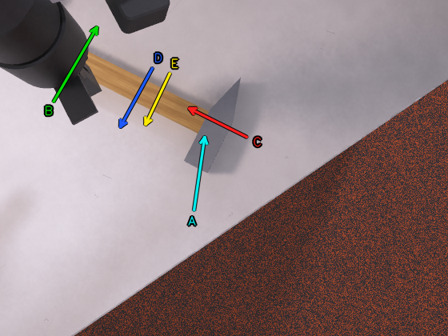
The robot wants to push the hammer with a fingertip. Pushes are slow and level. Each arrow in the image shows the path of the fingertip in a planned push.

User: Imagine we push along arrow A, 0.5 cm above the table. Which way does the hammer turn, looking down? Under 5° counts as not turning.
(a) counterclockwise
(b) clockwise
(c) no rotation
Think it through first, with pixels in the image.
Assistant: The push goes from (194, 210) to (204, 137).
In the image, it goes mostly up.
The center of mass is at (204, 126).
The push's line passes through the center of mass.
Pushing up, through the center of mass, slides it with almost no turn.
Answer: c
